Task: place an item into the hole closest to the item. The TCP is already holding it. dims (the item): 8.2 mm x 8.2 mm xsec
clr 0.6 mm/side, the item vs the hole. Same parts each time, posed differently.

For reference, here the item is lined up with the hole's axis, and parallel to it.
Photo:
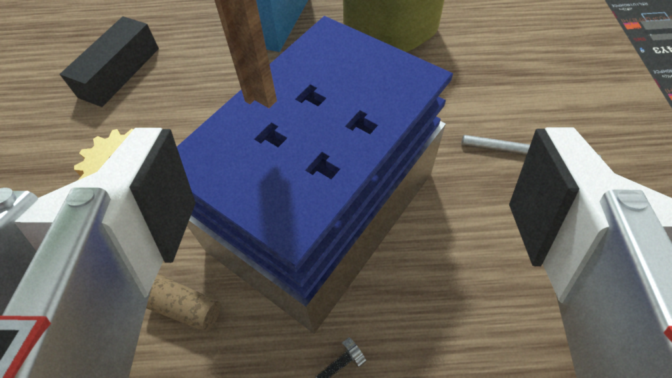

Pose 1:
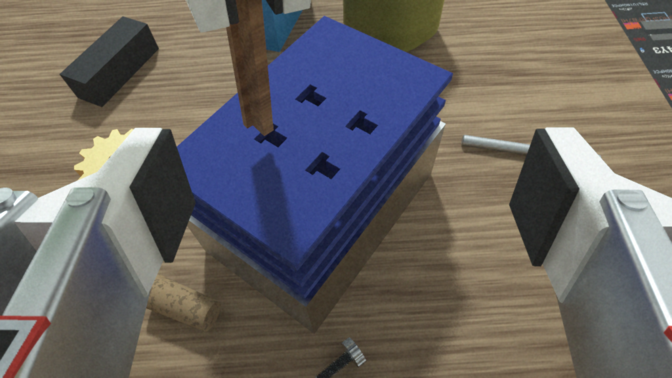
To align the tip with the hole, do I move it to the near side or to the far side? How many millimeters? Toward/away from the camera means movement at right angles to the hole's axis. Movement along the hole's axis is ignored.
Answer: 3 mm to the far side

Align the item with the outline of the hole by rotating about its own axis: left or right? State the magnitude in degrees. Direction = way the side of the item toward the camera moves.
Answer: 10° right
